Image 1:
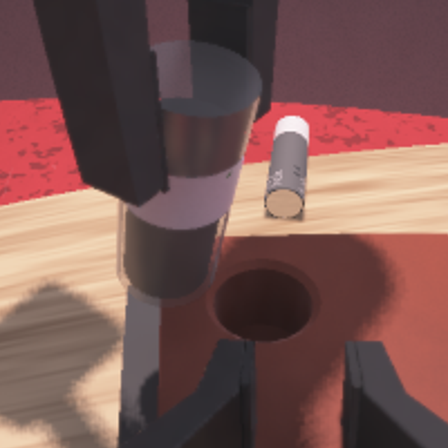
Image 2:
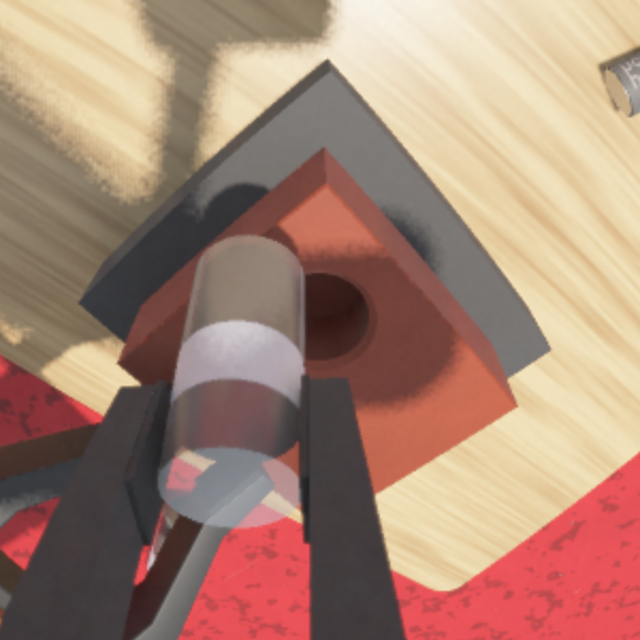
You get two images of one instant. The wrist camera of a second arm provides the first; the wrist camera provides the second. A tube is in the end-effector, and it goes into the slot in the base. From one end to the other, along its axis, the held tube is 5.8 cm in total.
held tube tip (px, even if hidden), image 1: (165,268)
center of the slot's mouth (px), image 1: (263,298)
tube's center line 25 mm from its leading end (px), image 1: (175,198)
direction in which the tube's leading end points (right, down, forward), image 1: [-0.25, 0.52, 0.82]
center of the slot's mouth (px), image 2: (318,322)
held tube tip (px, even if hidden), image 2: (249,277)
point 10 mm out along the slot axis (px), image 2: (319,342)
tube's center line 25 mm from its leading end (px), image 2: (241,354)
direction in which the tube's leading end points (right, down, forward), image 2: [-0.02, -0.75, 0.66]
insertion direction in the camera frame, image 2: [-0.02, -0.59, 0.80]
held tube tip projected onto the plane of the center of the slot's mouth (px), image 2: (253,255)
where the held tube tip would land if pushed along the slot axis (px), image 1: (169,301)
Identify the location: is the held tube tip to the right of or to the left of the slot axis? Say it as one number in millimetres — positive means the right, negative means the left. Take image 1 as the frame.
-24.8
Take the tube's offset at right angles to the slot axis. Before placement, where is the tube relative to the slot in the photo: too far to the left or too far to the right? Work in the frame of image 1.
It's too far to the left.
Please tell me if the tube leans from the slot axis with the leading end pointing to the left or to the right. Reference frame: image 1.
left
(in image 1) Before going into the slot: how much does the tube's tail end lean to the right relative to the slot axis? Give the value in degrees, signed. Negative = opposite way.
9
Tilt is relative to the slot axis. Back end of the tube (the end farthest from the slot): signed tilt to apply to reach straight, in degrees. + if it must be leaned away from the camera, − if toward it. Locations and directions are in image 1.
8°
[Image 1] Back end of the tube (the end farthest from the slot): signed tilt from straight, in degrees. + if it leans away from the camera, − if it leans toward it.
-8°
